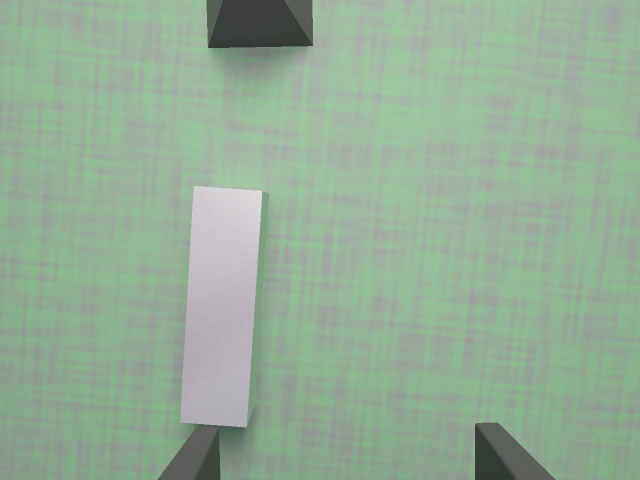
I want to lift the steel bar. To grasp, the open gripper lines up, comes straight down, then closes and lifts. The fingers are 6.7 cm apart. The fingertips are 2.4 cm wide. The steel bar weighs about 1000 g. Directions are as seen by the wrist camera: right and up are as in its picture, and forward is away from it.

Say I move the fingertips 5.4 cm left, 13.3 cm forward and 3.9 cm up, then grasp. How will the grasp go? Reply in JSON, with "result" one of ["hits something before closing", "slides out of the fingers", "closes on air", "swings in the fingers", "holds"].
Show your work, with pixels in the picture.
Open fingertips: (176, 278) and (295, 276)
Their height above the table: 0.9 cm
Way in: clear.
The fingers overlap it by 2.0 cm from their tips.
Width at the pads: 3.7 cm
Once gripped, the pads press on it about 5° from head-on.
Weight: about 1000 g
Center of mass: (226, 302), 1.3 cm horizontally from the middle of where it's gripped
The pads can hold that.
Answer: {"result": "holds"}

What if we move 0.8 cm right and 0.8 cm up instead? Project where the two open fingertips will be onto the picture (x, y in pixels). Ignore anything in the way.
(251, 440) and (506, 435)

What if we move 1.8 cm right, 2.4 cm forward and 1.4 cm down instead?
(293, 477) and (505, 474)

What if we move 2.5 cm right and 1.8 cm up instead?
(315, 404) and (570, 400)

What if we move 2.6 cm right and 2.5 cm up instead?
(319, 378) and (574, 373)
